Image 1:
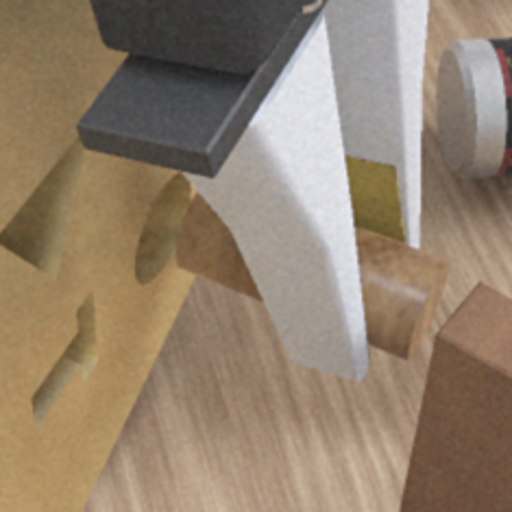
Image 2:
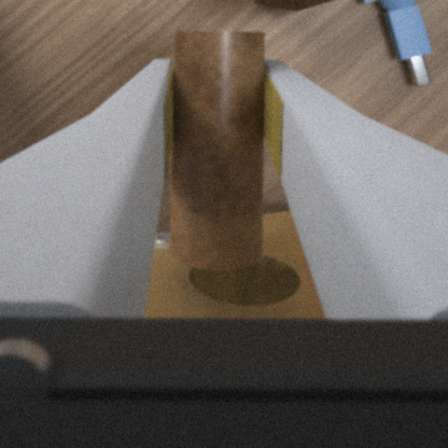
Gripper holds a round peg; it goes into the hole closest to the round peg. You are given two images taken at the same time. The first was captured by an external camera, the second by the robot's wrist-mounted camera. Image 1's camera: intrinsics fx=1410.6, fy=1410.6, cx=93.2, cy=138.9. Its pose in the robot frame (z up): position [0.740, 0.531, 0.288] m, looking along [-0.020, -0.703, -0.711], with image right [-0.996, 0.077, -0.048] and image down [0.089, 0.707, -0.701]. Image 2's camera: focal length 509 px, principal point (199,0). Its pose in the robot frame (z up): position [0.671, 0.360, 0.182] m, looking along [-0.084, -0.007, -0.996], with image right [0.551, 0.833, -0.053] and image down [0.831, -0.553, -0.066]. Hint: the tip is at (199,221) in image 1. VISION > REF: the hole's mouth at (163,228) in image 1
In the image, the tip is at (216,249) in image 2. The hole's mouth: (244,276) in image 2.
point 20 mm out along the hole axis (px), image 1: (247,261)
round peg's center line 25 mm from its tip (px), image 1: (305,262)
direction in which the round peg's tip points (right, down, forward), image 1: [-0.87, -0.33, 0.38]
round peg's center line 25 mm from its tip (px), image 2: (217,143)
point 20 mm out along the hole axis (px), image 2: (245,189)
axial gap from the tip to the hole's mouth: 5.3 mm
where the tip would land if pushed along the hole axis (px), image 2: (216,271)
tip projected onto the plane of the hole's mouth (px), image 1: (178,213)

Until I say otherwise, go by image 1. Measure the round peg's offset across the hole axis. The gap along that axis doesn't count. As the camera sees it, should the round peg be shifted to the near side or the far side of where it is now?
the near side

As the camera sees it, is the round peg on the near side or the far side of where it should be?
the far side

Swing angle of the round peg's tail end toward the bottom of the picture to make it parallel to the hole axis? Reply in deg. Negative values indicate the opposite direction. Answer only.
0.0
